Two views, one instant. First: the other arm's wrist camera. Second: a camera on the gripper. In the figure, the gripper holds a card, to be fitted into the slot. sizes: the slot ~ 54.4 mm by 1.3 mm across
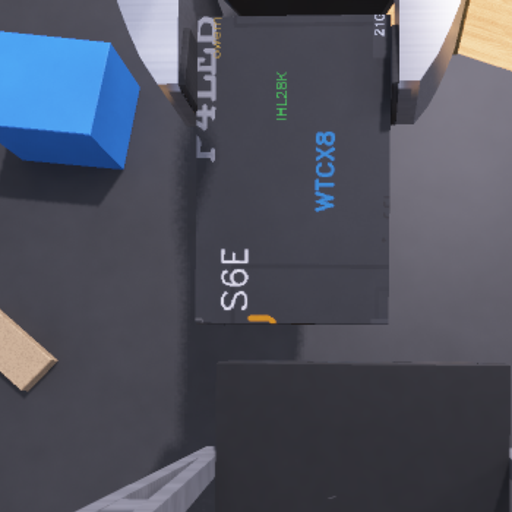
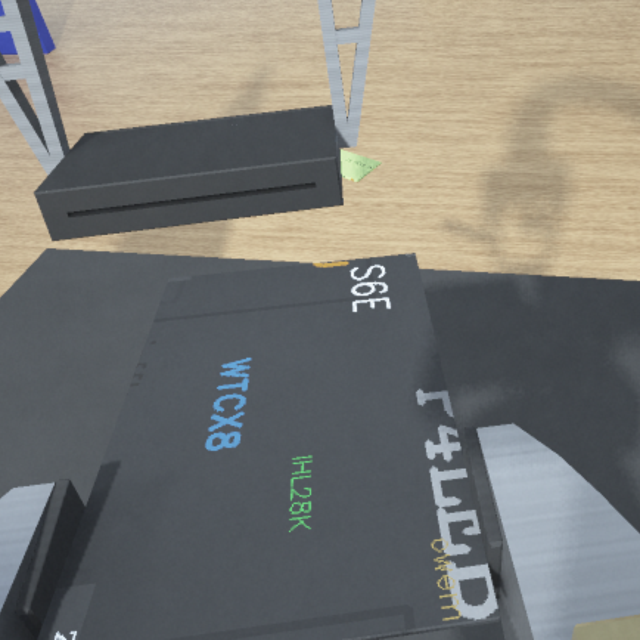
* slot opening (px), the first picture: (363, 362)
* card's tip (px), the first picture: (291, 324)
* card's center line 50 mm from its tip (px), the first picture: (293, 145)
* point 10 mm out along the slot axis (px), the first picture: (364, 320)
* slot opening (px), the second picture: (193, 199)
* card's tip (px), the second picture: (294, 266)
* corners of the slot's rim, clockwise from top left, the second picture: (71, 211), (311, 182), (312, 188), (73, 217)
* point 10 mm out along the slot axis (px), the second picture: (185, 220)
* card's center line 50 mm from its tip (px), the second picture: (282, 428)
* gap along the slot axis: 9.9 mm
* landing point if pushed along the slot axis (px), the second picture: (295, 244)
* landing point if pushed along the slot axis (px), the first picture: (291, 359)

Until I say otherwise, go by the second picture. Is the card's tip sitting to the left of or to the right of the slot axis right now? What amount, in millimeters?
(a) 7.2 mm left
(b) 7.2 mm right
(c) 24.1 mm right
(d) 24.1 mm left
c

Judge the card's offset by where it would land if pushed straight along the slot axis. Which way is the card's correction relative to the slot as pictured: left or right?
Left

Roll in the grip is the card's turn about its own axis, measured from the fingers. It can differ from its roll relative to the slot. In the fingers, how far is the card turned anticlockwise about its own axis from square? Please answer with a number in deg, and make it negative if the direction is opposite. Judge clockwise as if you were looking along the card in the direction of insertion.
0.0

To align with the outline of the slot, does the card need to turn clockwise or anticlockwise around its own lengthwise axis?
anticlockwise

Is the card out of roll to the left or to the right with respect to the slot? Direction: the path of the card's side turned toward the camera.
right

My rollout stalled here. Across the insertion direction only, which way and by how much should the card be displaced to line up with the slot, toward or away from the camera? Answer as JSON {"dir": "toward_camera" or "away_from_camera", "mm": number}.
{"dir": "toward_camera", "mm": 6.1}

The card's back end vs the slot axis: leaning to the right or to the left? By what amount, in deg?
0.0°

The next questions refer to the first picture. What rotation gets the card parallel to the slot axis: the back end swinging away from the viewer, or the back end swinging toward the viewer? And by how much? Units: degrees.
0.0°

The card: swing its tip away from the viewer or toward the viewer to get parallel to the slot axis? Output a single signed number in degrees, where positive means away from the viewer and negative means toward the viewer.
0.0
